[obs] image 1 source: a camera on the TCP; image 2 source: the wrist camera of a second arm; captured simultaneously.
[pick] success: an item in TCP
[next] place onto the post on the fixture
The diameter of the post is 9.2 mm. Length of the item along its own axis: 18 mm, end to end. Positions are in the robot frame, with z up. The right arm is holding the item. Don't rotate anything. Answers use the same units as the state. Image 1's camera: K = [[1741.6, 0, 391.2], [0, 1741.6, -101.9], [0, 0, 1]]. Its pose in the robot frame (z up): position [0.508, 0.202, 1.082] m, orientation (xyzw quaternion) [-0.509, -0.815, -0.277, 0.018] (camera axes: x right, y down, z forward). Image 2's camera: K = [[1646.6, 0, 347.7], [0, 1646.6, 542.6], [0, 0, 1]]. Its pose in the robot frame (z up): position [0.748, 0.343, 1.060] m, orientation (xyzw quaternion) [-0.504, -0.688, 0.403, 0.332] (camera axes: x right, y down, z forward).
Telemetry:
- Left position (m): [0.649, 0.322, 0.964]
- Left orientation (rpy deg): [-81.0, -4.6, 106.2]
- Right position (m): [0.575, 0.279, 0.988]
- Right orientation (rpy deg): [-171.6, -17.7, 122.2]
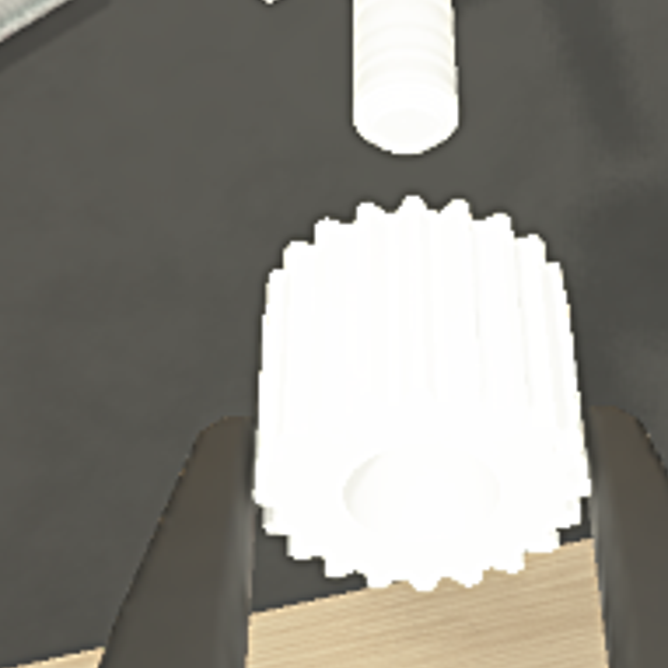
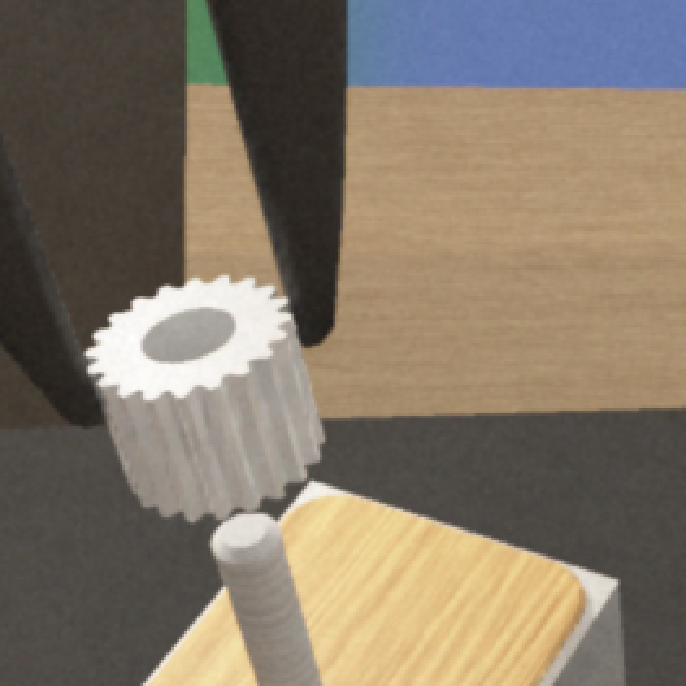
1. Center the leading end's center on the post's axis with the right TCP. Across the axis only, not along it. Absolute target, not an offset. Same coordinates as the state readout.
[0.573, 0.277, 0.989]

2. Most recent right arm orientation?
[-171.6, -17.7, 122.2]
